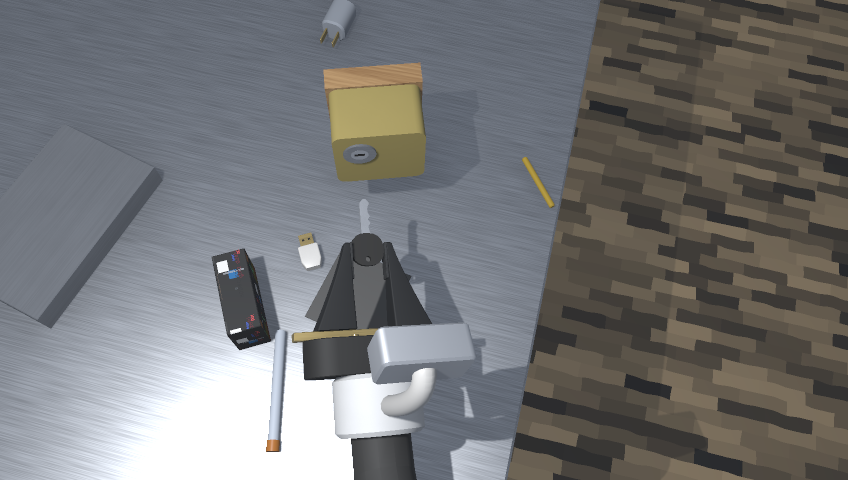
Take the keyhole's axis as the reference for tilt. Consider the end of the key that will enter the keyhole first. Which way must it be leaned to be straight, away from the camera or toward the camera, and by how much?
Away from the camera, 11°
